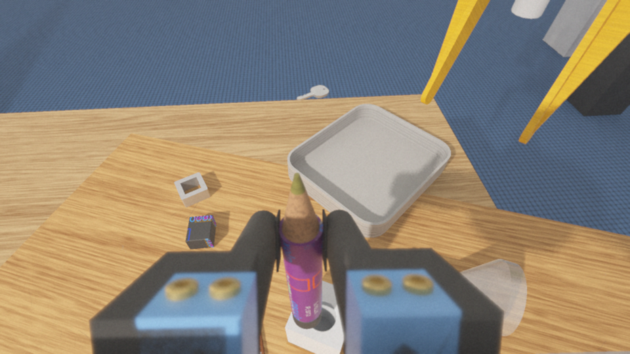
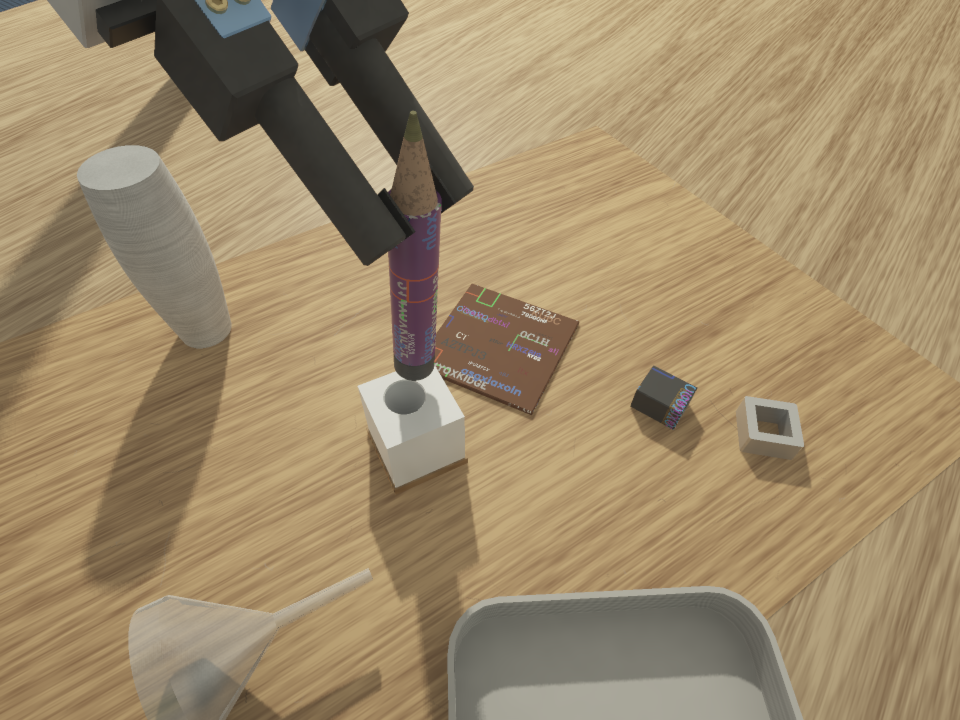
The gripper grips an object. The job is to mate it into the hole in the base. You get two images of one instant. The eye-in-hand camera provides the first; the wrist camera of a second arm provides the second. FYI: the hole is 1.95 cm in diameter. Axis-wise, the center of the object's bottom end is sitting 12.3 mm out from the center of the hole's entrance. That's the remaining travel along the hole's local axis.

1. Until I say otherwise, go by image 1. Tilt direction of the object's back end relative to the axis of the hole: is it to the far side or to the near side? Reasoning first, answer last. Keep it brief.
Bottom at (307, 314)
50 mm back along its center line: (304, 277)
If it were straight, that would be at (306, 285)
The difference has a component of 7.3 px to the far side
At about 1.86 px/mm, that's 7.3 / 1.86 = 3.9 mm
Its back end leans asin(3.9 / 50) = 4° that way, so its bottom points to the near side
Final answer: Far side
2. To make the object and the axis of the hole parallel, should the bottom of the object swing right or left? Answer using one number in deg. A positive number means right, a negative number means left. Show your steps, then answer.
Bottom at (307, 314)
50 mm back along its center line: (304, 277)
If it were straight, that would be at (306, 285)
The difference has a component of 2.6 px left
At about 1.89 px/mm, that's 2.6 / 1.89 = 1.4 mm
Its back end leans asin(1.4 / 50) = 2° that way, so its bottom points right
Final answer: -2
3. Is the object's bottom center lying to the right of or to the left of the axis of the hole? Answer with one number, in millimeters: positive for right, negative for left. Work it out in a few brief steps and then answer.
Bottom at (307, 314), hole at (322, 315)
Gap along the axis ≈ 12.3 mm
Pushed straight in, it lands at (307, 319)
Its miss has a component of 14.8 px left
Scale that way ≈ 1.47 px/mm
Offset = 14.8 / 1.47 = 10.1 mm
Final answer: -10.1
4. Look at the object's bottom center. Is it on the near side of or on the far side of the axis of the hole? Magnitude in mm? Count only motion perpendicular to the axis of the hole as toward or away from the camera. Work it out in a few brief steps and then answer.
Image 1: bottom at (307, 314), hole at (322, 315)
Image 2: bottom at (414, 365), hole at (404, 396)
Let g be the gap along the axis, d the offset away from image 1's camera, and s the offset to the right in image 1
s ≈ -10.1 mm
In image 1 it looks -0.5 mm out along the axis: 0.28 g + 0.96 d + 0.08 s = -0.5
In image 2 it looks 13.8 mm out along the axis: 0.58 g - 0.68 d - 0.45 s = 13.8
Solving: g = 12.2 mm, d = -3.2 mm
Final answer: Near side, 3.2 mm
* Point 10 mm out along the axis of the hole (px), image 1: (322, 311)
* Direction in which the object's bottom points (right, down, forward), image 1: [0.01, 0.71, 0.71]
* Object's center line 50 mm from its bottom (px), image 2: (414, 292)
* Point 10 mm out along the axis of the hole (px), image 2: (402, 384)
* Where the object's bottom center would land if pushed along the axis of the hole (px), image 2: (416, 380)
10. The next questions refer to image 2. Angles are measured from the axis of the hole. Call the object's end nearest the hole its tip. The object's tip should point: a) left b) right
b
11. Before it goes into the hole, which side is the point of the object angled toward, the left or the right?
It's angled toward the left.
